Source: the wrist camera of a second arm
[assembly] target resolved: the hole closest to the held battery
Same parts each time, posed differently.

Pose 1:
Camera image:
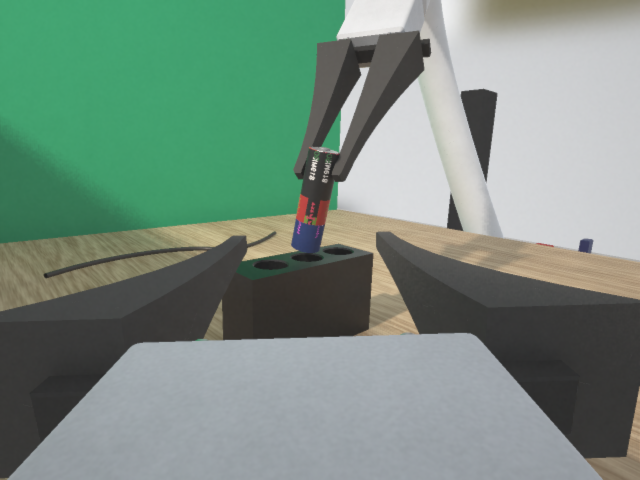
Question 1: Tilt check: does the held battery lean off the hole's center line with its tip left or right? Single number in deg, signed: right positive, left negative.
-9.3

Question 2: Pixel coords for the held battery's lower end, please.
(305, 247)

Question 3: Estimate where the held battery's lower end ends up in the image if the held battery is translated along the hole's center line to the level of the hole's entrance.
(305, 257)

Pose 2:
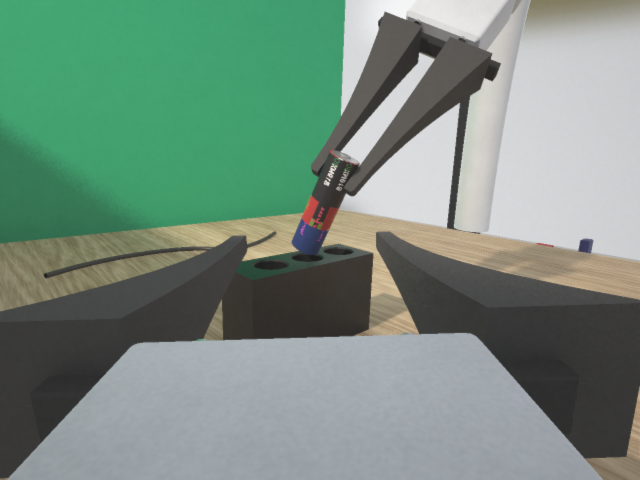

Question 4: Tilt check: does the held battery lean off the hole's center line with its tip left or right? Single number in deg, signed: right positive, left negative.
-20.4

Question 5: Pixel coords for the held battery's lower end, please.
(305, 246)

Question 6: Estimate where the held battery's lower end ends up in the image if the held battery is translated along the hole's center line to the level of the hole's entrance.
(304, 258)

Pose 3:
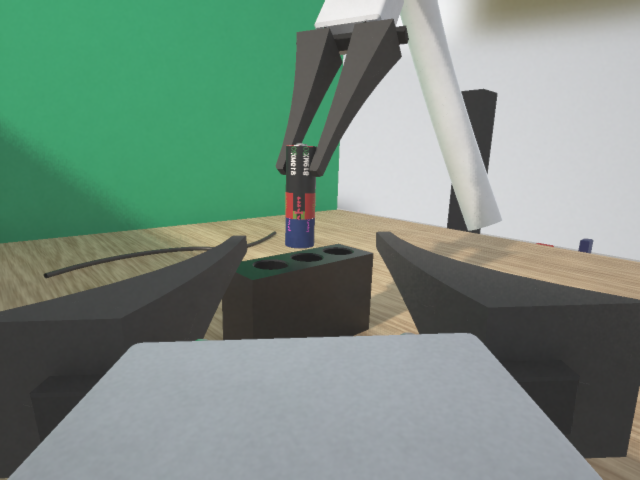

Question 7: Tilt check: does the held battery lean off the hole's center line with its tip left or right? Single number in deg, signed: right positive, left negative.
0.0

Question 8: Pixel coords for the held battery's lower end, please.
(299, 245)

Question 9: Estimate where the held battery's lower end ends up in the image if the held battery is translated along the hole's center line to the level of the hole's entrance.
(299, 256)

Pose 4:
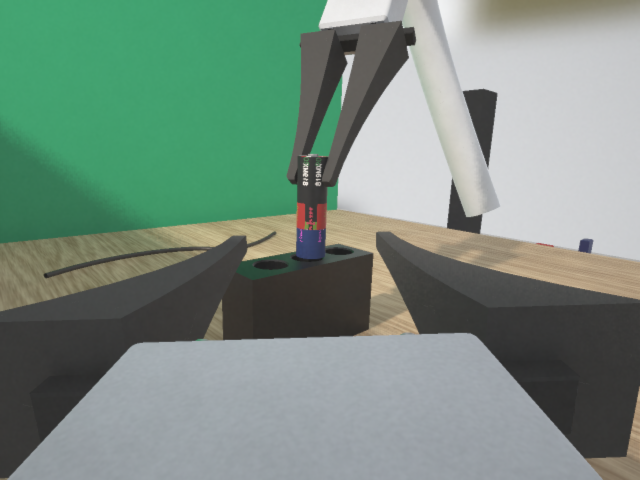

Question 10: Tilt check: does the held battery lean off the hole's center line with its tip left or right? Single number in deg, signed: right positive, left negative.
0.0

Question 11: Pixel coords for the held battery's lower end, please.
(310, 255)

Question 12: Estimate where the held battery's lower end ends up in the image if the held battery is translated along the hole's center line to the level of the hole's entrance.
(310, 258)

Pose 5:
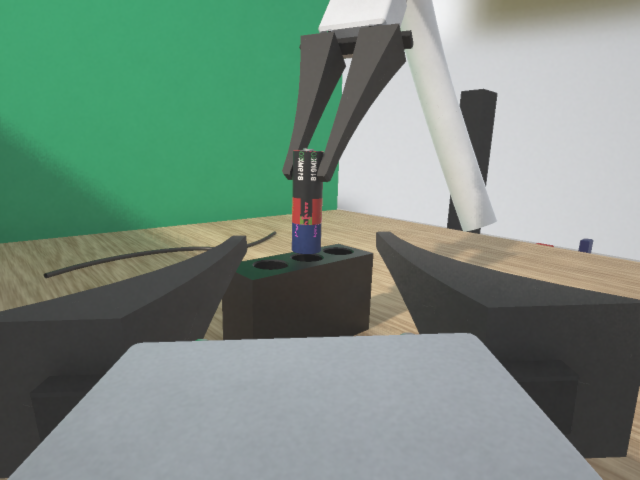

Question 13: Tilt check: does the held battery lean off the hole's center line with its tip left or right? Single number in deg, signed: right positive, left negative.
0.0

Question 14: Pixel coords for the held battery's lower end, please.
(306, 250)

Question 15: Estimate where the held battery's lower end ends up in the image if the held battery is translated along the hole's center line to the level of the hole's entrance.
(306, 257)

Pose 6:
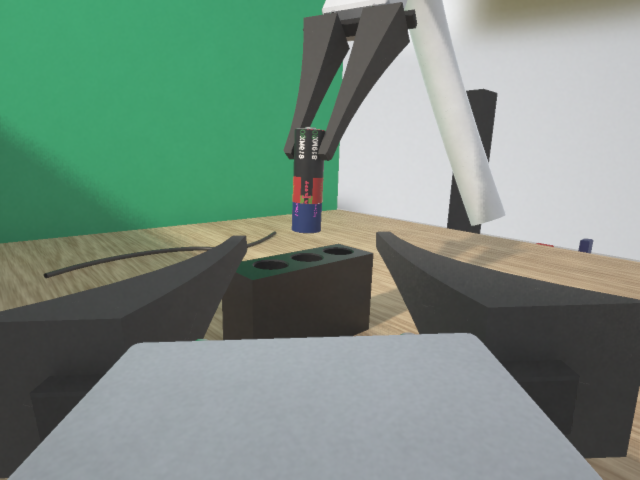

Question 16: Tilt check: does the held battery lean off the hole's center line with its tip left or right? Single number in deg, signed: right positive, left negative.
-1.0

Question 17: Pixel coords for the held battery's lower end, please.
(306, 230)

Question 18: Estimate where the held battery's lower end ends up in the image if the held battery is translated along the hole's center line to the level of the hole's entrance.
(305, 256)

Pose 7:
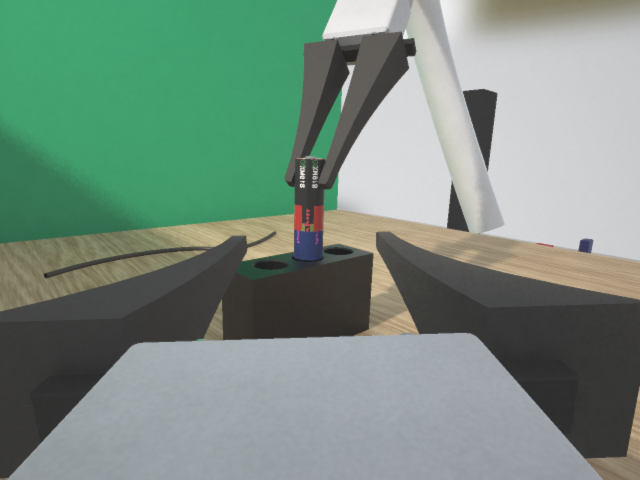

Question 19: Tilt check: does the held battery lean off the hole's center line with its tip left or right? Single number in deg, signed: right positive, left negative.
0.1

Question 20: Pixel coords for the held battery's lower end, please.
(308, 256)

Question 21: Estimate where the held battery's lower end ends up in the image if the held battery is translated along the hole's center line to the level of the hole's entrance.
(308, 257)

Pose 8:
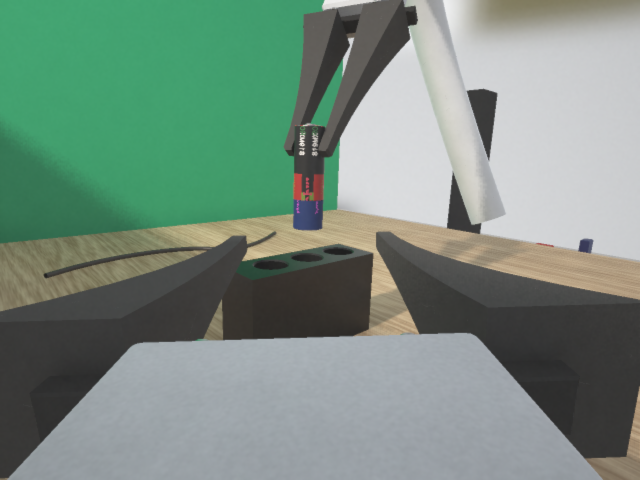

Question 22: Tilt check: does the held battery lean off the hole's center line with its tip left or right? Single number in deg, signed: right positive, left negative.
0.0

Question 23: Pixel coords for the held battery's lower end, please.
(307, 228)

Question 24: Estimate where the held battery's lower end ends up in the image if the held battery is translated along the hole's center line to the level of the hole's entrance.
(307, 257)
